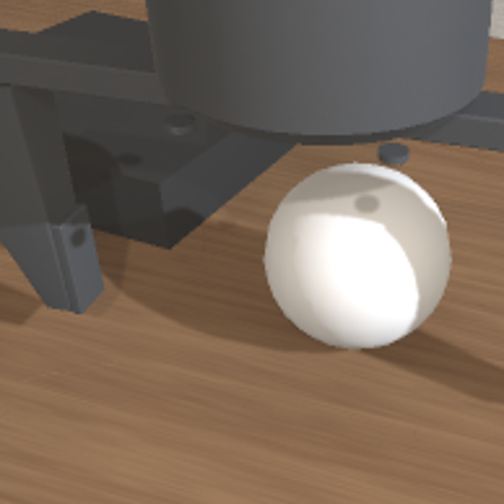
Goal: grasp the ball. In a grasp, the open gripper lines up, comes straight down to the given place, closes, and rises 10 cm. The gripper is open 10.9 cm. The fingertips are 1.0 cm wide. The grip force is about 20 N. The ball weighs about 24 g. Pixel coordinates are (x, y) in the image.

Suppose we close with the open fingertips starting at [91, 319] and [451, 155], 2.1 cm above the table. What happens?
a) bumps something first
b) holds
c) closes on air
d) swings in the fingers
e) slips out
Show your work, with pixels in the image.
Way in: clear.
The fingers overlap it by 1.5 cm from their tips.
They meet a corner or a slope.
That's too steep for friction to hold.
Answer: e
